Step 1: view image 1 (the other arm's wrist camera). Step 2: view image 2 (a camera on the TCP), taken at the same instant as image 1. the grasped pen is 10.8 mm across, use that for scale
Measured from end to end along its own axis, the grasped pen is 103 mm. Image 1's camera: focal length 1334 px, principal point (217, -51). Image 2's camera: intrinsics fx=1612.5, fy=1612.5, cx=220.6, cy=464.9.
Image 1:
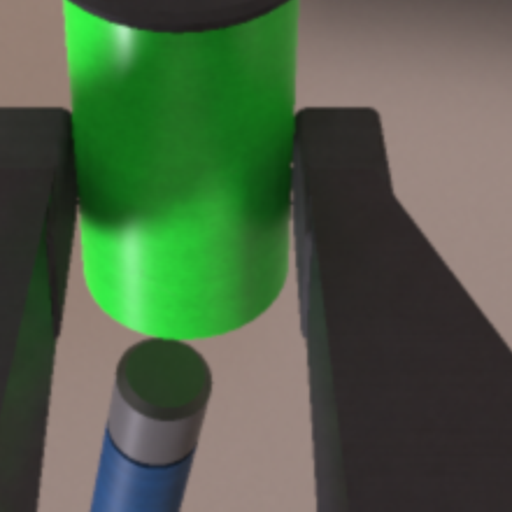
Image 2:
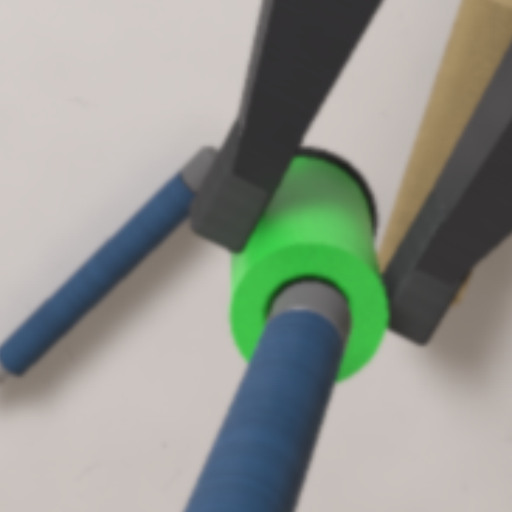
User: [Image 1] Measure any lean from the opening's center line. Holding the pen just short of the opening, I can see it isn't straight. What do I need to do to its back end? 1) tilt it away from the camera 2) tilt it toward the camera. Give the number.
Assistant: 2
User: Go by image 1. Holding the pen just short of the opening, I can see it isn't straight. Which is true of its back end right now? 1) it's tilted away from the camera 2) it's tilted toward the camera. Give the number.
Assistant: 1
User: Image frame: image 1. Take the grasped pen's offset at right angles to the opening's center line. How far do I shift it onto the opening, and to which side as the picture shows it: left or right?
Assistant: 3 mm to the right
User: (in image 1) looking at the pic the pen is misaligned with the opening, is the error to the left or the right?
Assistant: to the left
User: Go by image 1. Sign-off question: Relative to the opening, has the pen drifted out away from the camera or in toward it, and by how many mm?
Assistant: In toward the camera, 4 mm
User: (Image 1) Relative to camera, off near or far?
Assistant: Near
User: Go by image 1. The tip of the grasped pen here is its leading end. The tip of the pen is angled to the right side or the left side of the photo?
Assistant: It is angled to the right side.
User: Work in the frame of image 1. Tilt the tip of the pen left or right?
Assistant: Left
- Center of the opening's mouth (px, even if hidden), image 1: (186, 259)
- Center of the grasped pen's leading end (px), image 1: (165, 372)
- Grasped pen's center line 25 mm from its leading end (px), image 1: (137, 495)
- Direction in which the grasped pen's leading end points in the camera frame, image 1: [0.16, -0.79, -0.60]
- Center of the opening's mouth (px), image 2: (308, 317)
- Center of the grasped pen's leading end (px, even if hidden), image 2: (312, 318)
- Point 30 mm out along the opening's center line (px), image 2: (316, 411)
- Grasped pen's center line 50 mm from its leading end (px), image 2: (245, 497)
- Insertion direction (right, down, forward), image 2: [0.01, -0.47, 0.88]
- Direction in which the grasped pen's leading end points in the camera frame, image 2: [0.19, -0.45, 0.87]
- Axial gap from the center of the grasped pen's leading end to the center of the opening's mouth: 13 mm
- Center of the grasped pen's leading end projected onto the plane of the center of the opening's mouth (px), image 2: (309, 283)
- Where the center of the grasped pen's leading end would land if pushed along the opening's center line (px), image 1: (162, 291)
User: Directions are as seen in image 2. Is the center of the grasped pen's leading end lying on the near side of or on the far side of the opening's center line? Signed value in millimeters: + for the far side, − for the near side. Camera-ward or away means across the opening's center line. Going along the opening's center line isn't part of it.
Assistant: -5
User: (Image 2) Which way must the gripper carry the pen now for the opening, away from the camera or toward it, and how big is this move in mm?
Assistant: Away from the camera, 5 mm.
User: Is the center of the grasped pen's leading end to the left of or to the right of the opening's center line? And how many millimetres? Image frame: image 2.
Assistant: Right, 1 mm
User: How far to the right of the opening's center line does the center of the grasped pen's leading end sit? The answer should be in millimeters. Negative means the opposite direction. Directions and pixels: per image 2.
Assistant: +1
